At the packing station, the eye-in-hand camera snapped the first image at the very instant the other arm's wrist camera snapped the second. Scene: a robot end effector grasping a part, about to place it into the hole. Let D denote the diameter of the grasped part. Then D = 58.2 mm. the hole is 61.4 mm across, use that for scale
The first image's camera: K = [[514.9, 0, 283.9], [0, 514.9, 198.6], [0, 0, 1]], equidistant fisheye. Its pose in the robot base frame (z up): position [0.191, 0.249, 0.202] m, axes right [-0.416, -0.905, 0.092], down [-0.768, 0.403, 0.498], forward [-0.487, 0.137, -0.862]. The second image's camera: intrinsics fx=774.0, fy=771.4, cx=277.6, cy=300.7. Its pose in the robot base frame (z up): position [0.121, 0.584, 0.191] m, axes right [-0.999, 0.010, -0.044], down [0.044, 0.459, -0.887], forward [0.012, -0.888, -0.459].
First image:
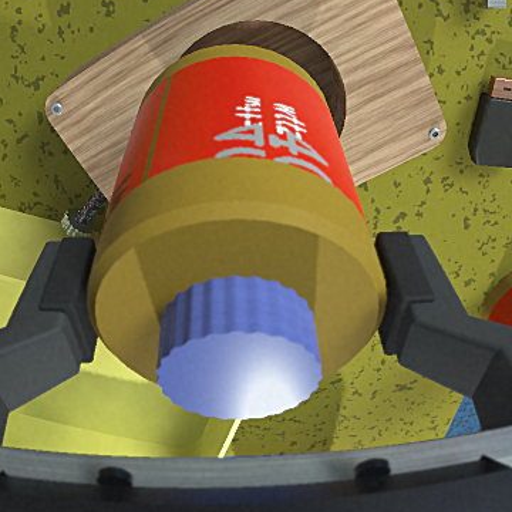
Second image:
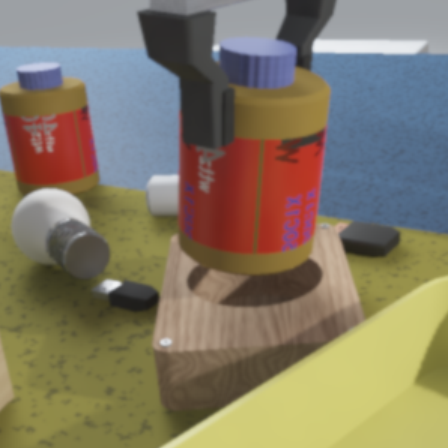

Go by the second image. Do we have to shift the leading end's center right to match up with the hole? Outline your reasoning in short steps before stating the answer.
Leading end at (245, 245), hole at (254, 275)
Gap along the axis ≈ 17.8 mm
Pushed straight in, it lands at (248, 282)
Its miss has a component of 7.1 px left
Scale that way ≈ 2.24 px/mm
Offset = 7.1 / 2.24 = 3.2 mm
Answer: yes

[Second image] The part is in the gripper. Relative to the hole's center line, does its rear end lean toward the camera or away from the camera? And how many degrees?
toward, 4°

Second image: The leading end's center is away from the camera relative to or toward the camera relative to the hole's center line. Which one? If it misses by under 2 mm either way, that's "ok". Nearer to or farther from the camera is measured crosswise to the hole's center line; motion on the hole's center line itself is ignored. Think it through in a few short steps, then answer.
The second image: leading end at (245, 245), hole at (254, 275)
The first image: leading end at (233, 133), hole at (255, 111)
Let g be the gap along the axis, d the offset away from the second image's camera, and s the offset to the right in the second image
s ≈ -3.2 mm
In the second image it looks 13.3 mm out along the axis: 0.9 g + 0.43 d = 13.3
In the first image it looks -7.1 mm across the axis (right is positive): 0.92 d + 0.38 s = -7.1
Solving: g = 17.8 mm, d = -6.4 mm
Answer: toward
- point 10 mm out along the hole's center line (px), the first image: (256, 122)
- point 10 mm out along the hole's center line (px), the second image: (253, 255)
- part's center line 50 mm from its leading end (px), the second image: (252, 133)
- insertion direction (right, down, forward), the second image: [0.04, 0.89, 0.46]
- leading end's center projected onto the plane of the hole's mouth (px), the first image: (233, 112)
